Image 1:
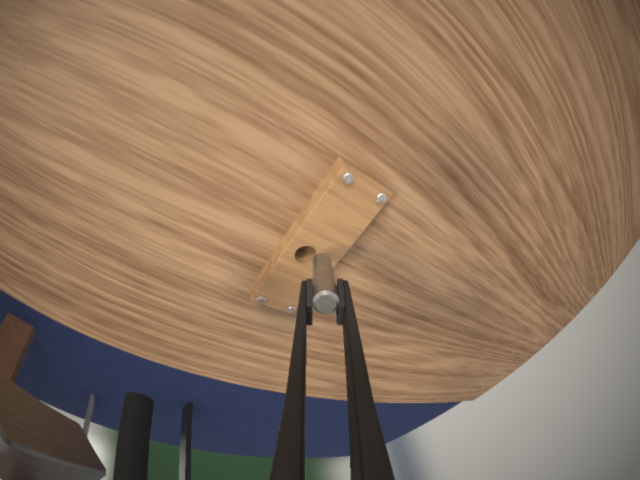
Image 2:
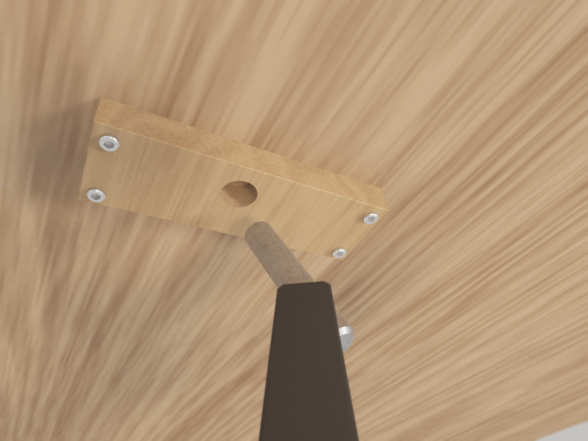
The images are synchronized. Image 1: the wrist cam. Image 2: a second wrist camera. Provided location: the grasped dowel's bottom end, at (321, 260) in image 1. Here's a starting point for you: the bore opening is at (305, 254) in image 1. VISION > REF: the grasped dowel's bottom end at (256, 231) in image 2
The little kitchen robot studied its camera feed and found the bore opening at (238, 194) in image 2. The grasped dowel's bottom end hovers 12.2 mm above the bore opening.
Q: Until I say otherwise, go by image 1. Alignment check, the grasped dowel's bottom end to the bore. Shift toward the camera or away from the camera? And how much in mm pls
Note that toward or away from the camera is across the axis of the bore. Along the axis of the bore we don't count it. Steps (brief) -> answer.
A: Image 1: tip at (321, 260), bore at (305, 254)
Image 2: tip at (256, 231), bore at (238, 194)
Let g be the gap along the axis, d the offset away from image 1's camera, and s the offset to the right in image 1
s ≈ 8.1 mm
In image 1 it looks 5.2 mm out along the axis: 0.64 g + 0.77 d - 0.03 s = 5.2
In image 2 it looks 5.6 mm across the axis (right is positive): -0.94 d + 0.35 s = 5.6
Solving: g = 12.0 mm, d = -2.9 mm
Answer: Away, 2.9 mm

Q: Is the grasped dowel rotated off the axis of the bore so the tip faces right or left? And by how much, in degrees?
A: Right, 4°

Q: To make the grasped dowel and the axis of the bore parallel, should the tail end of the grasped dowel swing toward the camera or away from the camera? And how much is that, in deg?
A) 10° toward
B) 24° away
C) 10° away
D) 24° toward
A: B
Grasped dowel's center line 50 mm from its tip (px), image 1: (325, 299)
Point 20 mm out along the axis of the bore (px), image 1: (310, 277)
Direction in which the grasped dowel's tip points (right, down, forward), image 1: [-0.01, -0.21, 0.98]
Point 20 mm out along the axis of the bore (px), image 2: (240, 237)
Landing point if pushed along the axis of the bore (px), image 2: (254, 206)
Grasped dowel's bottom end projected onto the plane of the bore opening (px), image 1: (318, 247)

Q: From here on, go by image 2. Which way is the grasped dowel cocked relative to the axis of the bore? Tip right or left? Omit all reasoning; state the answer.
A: Left
